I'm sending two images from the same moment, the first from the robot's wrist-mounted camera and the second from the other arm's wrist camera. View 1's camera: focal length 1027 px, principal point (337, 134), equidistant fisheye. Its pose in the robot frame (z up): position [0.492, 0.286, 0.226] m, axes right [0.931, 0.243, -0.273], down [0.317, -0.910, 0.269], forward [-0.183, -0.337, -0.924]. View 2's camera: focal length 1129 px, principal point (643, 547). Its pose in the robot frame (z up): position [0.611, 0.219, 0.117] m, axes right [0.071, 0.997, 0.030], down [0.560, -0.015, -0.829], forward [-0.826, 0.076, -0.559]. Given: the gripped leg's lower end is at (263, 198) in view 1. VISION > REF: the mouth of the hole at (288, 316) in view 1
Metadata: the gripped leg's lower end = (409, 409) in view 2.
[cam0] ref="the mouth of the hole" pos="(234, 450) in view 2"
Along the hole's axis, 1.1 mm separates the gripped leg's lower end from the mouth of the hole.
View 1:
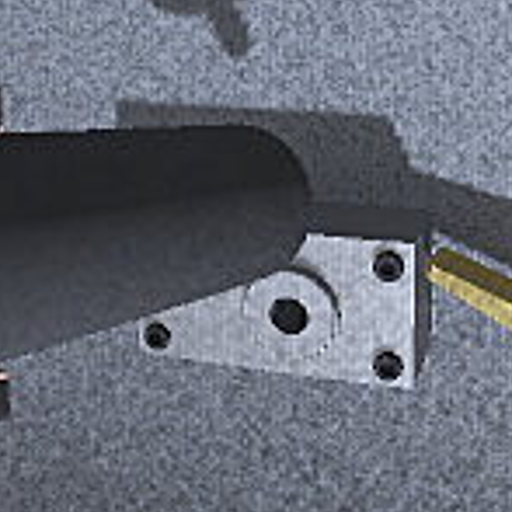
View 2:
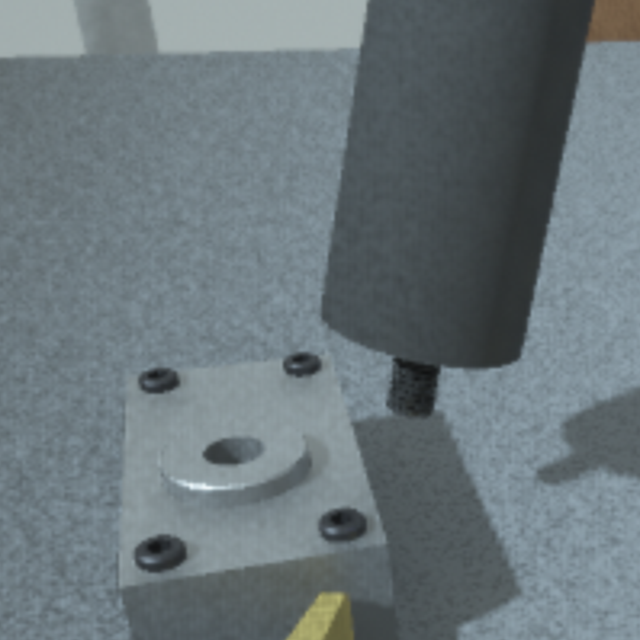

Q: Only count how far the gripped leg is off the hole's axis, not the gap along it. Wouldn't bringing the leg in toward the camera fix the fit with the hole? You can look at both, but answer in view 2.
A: Yes

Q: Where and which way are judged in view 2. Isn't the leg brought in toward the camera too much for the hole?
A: No

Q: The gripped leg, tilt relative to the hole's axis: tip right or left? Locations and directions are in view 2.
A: left

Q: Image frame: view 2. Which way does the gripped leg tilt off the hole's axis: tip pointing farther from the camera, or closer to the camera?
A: closer

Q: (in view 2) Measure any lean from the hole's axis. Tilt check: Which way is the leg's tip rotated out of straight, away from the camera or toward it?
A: The tip is rotated 4° toward the camera.
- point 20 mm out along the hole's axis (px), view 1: (258, 356)
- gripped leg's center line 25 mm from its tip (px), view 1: (214, 207)
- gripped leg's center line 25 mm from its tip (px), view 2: (435, 262)
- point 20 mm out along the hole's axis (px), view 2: (210, 331)
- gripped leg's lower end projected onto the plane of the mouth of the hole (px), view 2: (409, 415)
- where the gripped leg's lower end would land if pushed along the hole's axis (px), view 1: (265, 197)

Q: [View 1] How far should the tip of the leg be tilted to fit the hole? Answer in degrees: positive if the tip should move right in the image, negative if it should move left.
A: -3°

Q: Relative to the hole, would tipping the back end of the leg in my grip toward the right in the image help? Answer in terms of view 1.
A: Yes
